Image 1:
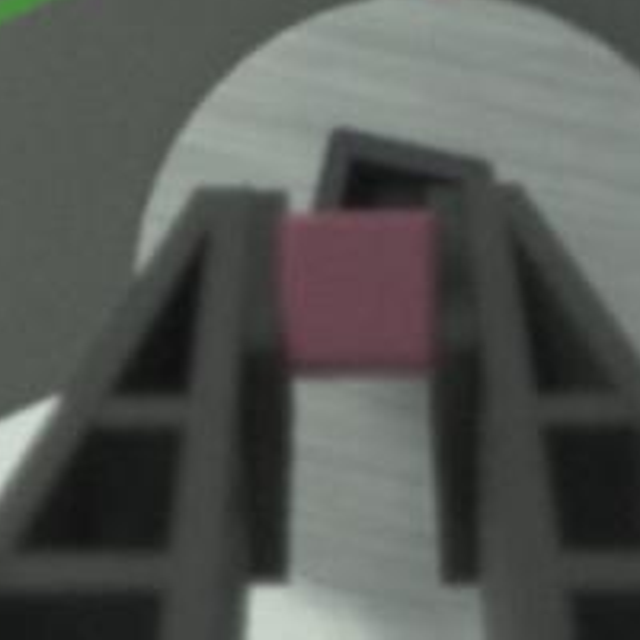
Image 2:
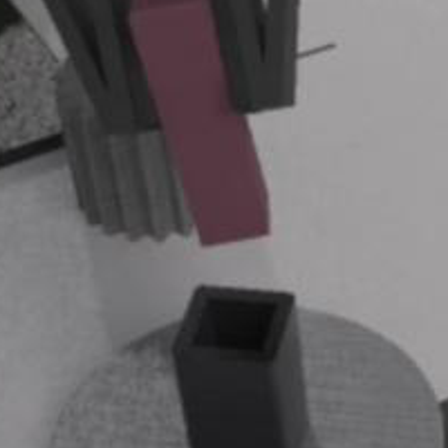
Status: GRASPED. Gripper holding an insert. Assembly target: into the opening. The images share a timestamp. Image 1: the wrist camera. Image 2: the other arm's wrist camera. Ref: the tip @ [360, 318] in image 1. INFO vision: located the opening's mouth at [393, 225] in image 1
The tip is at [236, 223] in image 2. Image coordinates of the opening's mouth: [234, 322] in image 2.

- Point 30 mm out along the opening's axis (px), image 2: [200, 93]

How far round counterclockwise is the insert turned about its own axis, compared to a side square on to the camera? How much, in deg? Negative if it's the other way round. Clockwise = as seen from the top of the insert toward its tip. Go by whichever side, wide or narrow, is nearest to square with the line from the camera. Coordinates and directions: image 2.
-9

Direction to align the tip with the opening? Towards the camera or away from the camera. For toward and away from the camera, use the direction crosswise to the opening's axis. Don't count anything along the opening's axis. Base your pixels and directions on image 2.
Towards

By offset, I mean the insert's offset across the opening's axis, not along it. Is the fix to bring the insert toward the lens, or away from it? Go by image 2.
Toward the lens, 6.5 mm.

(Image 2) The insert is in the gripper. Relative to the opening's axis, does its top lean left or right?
Left

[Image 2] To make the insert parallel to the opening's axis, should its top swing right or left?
Right
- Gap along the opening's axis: 8.4 mm
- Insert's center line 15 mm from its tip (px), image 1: [359, 305]
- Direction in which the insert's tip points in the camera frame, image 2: [0.11, 0.73, 0.67]

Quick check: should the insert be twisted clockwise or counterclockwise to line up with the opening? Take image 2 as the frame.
clockwise

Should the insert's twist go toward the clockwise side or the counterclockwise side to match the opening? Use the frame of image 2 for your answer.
clockwise
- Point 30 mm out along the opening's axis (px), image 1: [328, 157]

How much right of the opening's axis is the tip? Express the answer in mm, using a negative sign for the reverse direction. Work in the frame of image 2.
1.7

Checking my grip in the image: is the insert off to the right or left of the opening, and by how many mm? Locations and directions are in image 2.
Right, 1.7 mm
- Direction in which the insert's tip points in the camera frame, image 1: [0.05, 0.26, 0.96]
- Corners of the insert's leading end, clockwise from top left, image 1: [306, 265], [412, 264], [414, 373], [307, 373]

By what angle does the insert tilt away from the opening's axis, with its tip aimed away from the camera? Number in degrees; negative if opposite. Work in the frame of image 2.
-2
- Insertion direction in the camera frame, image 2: [-0.02, 0.73, 0.68]
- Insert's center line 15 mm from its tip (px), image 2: [202, 108]
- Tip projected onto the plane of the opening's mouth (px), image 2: [244, 281]
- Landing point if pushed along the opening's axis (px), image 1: [376, 328]

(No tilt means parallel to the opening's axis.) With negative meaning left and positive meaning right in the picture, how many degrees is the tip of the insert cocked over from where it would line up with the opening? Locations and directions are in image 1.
-7°

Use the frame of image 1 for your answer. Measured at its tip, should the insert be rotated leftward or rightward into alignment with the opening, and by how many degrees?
Rightward, 7°
